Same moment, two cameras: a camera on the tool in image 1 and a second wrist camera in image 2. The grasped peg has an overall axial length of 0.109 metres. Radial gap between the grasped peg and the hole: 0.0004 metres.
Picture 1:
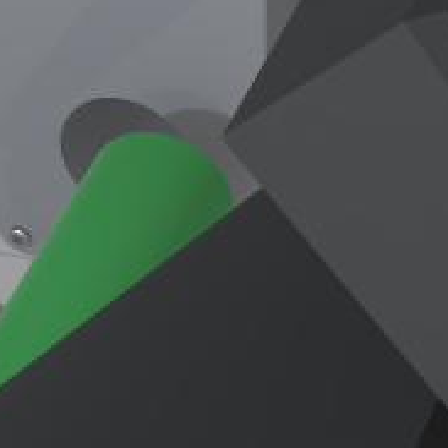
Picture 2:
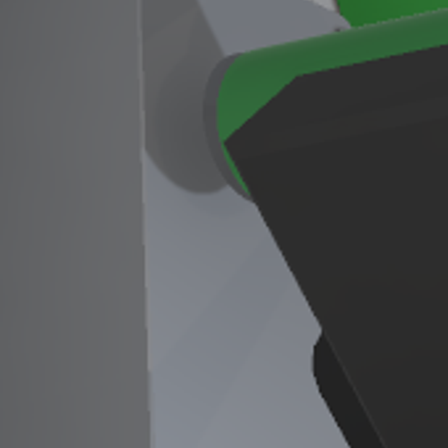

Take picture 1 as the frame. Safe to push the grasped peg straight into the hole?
Not yet. Tilt the grasped peg's tail end 3° away from the camera, pivoting on its leading end. Move the grasped peg 8 mm left and 9 mm away from the camera. Then guide it straight in.
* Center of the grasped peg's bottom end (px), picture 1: (159, 198)
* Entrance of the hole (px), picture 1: (126, 162)
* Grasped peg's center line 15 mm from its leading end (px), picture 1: (117, 271)
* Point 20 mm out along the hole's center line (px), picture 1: (69, 255)
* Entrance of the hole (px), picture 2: (257, 128)
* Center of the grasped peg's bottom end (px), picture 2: (275, 128)
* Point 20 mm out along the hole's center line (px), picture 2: (381, 99)
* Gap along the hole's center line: 10 mm
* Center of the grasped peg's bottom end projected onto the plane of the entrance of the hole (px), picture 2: (208, 144)
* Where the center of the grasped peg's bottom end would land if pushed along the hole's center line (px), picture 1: (189, 149)
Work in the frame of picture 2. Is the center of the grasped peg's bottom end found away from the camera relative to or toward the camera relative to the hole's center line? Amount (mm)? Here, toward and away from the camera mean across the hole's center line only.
Toward, 12 mm
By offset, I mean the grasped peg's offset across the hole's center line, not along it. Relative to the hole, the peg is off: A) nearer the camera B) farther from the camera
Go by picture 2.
A
